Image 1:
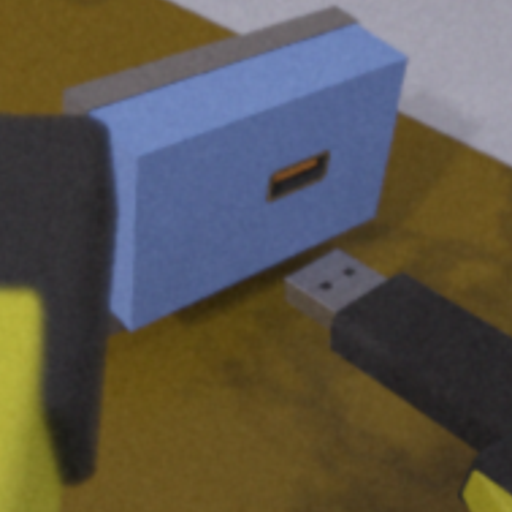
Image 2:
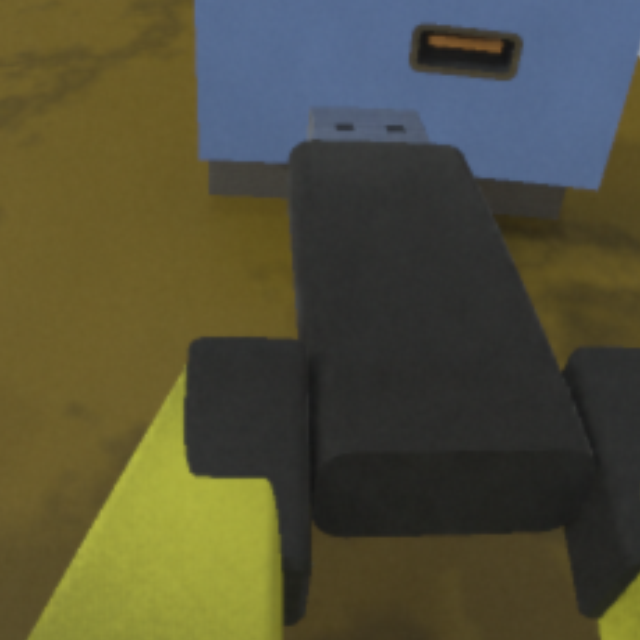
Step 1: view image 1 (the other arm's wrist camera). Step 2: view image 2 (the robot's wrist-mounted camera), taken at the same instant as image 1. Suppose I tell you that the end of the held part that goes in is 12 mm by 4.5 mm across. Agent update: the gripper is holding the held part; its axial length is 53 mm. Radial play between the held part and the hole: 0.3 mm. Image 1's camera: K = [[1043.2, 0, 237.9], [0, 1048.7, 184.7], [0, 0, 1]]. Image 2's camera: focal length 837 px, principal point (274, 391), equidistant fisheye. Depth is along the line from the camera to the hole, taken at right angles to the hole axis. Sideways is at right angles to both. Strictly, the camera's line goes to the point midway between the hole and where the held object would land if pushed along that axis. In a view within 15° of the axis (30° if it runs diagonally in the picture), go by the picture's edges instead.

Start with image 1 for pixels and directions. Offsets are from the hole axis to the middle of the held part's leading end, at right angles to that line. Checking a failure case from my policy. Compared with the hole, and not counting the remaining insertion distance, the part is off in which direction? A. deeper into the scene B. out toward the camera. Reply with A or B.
B

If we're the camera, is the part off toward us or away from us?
toward us

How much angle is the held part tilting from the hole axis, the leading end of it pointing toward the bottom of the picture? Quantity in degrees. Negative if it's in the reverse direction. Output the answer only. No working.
7.5

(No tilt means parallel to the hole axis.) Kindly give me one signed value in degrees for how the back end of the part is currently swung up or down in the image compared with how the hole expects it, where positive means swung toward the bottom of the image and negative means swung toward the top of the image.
-7.5°
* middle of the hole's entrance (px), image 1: (298, 176)
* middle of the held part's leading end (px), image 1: (311, 273)
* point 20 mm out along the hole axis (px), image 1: (375, 238)
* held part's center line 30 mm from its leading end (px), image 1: (460, 369)
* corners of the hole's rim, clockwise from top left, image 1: (272, 175), (326, 153), (322, 176), (269, 199)
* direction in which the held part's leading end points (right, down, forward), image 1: [-0.67, -0.40, 0.62]
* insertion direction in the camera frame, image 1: [-0.61, -0.53, 0.59]
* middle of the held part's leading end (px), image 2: (362, 125)
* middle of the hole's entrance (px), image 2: (465, 52)
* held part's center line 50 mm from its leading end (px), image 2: (447, 458)
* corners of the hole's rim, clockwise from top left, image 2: (420, 29), (516, 40), (509, 74), (415, 64)
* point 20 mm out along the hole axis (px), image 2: (489, 128)
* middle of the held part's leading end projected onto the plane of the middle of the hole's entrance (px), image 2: (357, 49)
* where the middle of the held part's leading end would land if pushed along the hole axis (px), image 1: (235, 207)
